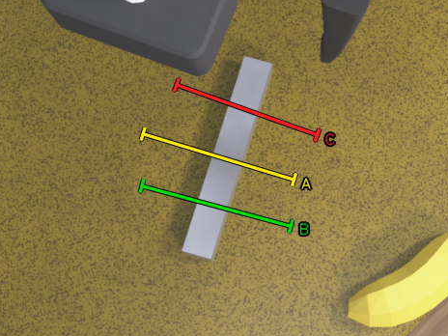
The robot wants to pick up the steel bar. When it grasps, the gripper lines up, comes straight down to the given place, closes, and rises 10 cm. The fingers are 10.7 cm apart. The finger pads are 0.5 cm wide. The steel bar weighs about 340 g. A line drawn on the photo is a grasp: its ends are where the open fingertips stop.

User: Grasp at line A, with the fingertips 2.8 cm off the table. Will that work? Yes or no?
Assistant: No
